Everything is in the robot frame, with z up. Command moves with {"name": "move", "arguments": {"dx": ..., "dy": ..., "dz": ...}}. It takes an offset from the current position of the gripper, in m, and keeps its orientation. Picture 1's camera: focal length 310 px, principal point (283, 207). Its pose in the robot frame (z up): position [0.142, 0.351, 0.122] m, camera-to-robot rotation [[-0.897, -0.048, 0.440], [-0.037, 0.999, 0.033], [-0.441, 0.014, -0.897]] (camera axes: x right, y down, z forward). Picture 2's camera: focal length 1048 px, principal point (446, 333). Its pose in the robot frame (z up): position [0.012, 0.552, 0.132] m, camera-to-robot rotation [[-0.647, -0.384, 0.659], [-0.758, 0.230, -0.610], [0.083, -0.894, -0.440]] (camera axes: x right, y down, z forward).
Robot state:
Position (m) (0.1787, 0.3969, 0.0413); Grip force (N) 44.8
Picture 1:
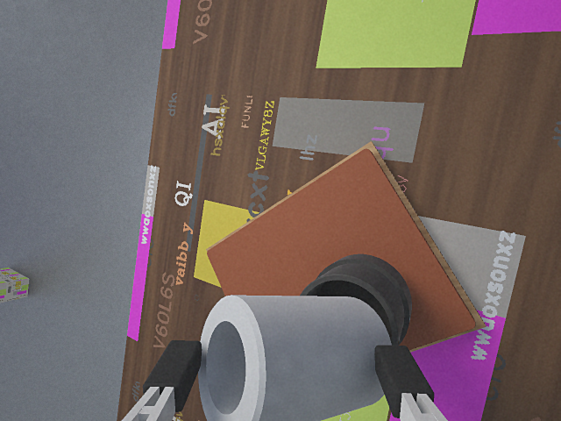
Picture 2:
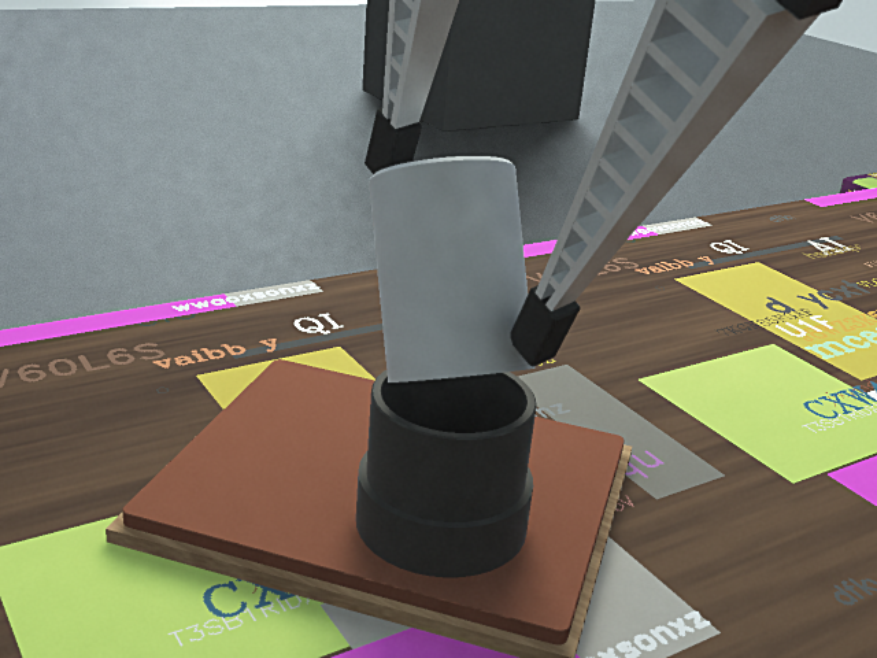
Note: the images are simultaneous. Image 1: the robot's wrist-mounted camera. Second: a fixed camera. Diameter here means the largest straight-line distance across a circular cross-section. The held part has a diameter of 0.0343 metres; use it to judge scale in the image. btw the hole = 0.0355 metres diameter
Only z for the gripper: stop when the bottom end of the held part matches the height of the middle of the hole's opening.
{"name": "move", "arguments": {"dx": 0.0000, "dy": 0.0000, "dz": -0.0085}}
